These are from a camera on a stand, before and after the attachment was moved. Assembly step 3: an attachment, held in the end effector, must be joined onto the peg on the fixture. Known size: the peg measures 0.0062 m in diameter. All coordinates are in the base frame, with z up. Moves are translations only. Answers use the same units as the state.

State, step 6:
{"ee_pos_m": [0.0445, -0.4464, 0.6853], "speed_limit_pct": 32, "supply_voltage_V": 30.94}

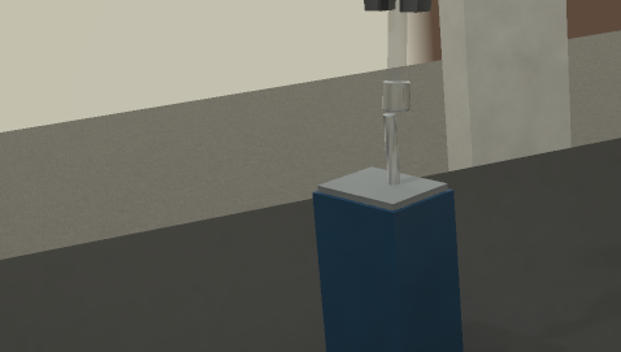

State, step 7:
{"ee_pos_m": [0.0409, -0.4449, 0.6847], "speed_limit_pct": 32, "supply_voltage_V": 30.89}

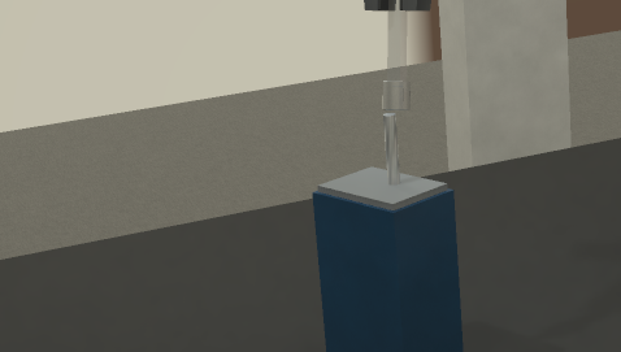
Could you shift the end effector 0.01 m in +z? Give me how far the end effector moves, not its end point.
[0.0000, 0.0000, 0.0100]
